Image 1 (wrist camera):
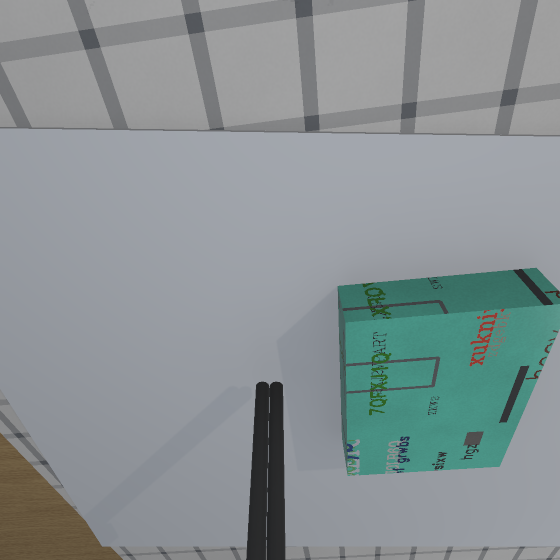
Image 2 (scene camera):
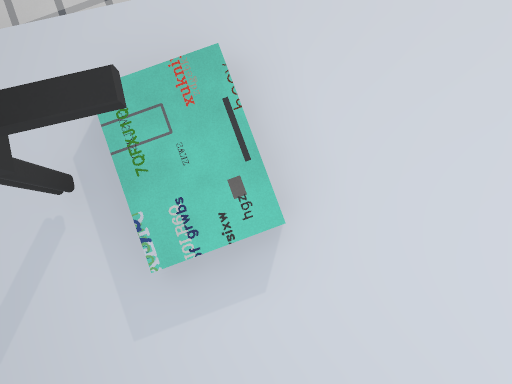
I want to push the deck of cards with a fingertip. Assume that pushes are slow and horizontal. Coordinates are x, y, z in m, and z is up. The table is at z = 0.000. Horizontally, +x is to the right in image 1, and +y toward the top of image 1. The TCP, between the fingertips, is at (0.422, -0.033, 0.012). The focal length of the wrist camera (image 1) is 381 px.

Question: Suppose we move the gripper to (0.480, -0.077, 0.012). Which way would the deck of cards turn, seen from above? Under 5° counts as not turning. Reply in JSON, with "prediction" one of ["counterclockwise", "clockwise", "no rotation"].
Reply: {"prediction": "counterclockwise"}

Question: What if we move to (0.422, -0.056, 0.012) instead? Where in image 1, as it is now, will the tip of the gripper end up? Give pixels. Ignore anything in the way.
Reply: (270, 422)

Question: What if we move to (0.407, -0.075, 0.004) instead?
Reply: (239, 432)

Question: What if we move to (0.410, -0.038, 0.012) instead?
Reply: (238, 396)
